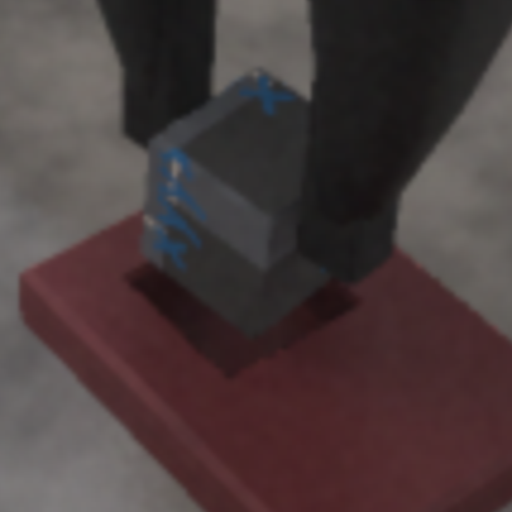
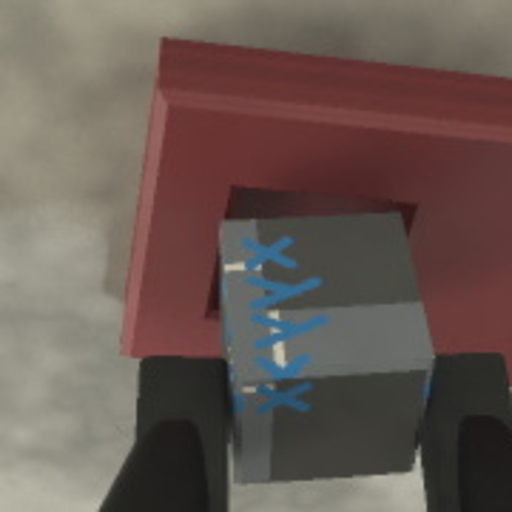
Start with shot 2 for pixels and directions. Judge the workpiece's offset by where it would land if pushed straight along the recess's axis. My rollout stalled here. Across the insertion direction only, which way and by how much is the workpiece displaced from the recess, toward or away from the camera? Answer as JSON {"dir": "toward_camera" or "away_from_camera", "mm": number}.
{"dir": "toward_camera", "mm": 2}
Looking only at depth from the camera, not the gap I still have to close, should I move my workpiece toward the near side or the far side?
Toward the far side.
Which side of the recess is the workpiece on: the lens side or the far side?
the lens side
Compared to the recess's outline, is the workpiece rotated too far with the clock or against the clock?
against
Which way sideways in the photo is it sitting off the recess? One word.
left
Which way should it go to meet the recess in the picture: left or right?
Right
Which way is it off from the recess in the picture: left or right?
Left
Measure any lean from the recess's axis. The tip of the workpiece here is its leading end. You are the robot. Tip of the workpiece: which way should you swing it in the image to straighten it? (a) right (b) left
a
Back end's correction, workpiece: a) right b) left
b
